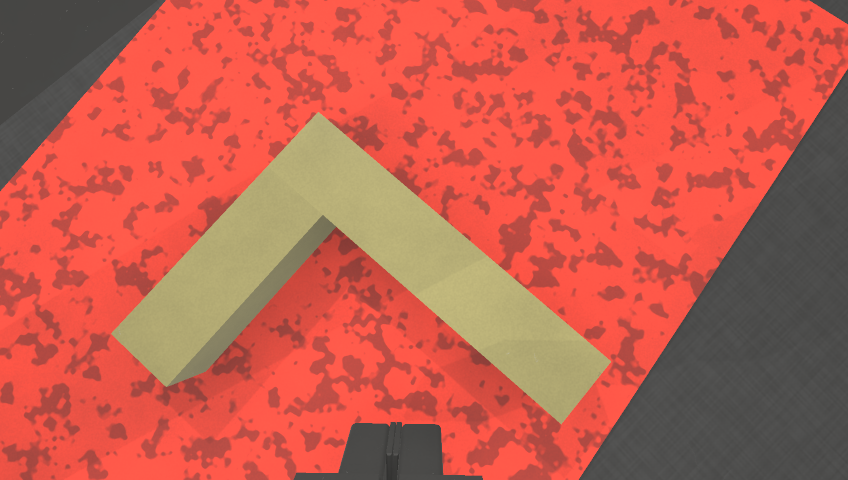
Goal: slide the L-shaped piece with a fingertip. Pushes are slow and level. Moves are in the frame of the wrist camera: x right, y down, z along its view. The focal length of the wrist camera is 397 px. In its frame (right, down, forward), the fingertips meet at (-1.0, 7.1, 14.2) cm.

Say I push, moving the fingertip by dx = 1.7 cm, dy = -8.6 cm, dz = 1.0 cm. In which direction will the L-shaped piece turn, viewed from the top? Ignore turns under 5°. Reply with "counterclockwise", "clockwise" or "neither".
counterclockwise
